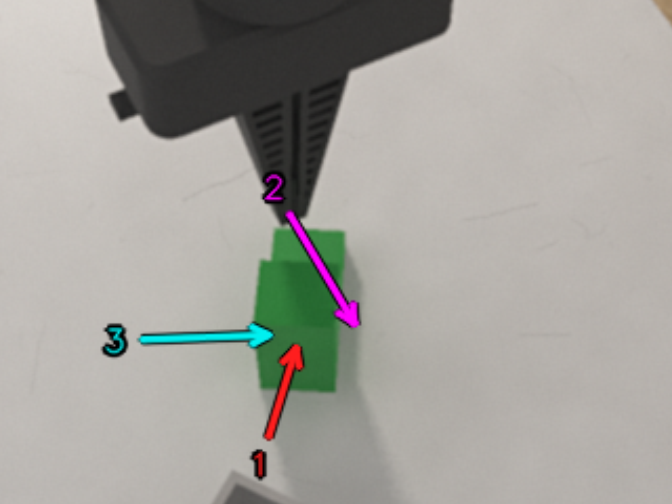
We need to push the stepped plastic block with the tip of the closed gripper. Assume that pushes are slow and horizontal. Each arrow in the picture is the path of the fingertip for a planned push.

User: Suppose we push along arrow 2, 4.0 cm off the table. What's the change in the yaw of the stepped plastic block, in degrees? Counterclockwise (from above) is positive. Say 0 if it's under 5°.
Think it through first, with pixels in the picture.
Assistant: The push goes from (289, 214) to (354, 323).
In the picture, it goes mostly down.
The center of mass is at (300, 316). Projected to the push's height, it's at (299, 296).
The push's line passes right of the center of mass.
Pushing down, right of the center of mass, turns it clockwise.
Answer: -37
